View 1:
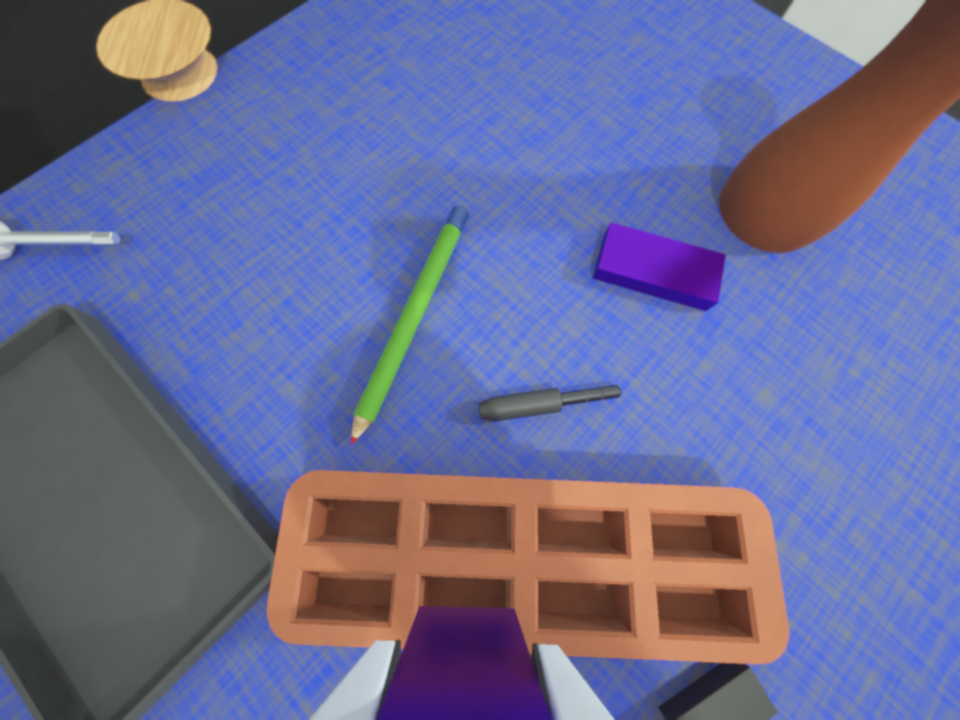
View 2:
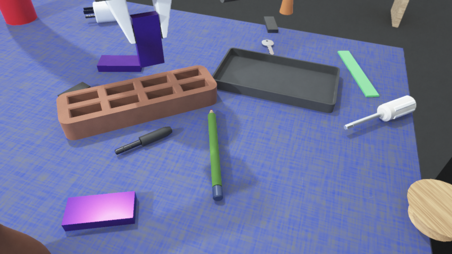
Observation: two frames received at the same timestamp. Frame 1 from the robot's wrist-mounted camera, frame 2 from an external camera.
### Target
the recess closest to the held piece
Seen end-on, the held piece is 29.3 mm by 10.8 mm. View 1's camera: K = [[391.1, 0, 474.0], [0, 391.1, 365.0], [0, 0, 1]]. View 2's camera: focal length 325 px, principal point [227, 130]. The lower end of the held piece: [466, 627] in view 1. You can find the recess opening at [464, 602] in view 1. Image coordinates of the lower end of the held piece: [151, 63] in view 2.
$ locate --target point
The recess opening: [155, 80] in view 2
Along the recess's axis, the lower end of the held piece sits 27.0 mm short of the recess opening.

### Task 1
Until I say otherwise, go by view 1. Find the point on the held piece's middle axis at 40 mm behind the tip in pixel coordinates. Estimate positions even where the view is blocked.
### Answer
[465, 702]
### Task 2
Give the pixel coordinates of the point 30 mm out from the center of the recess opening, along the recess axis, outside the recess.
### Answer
[463, 632]
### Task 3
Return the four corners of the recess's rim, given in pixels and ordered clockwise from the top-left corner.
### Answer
[419, 576], [511, 580], [510, 628], [416, 624]
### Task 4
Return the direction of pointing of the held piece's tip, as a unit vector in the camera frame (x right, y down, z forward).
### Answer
[-0.01, 0.26, 0.97]
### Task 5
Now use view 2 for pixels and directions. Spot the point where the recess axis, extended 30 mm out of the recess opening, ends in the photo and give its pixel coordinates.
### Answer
[152, 60]
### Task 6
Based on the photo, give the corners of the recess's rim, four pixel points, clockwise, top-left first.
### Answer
[140, 80], [166, 74], [169, 81], [143, 87]
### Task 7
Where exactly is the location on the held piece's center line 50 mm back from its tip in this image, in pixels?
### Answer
[145, 24]
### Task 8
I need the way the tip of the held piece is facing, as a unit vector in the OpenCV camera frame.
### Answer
[-0.02, 0.73, 0.68]
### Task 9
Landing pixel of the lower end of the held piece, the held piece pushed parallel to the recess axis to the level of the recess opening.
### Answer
[154, 81]
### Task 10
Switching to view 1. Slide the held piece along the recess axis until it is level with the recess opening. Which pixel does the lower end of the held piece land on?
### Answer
[467, 600]
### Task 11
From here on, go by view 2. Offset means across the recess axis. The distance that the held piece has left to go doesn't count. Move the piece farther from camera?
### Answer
Yes
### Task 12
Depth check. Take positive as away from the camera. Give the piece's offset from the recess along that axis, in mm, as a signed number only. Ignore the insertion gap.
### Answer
-1
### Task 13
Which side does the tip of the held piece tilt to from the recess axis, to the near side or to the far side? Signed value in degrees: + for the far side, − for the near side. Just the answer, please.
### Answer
-1
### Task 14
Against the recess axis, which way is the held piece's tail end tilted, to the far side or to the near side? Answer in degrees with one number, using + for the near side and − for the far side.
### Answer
-1
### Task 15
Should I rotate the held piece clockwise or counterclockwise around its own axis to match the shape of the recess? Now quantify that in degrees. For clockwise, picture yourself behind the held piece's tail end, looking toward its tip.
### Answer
Clockwise, 1°
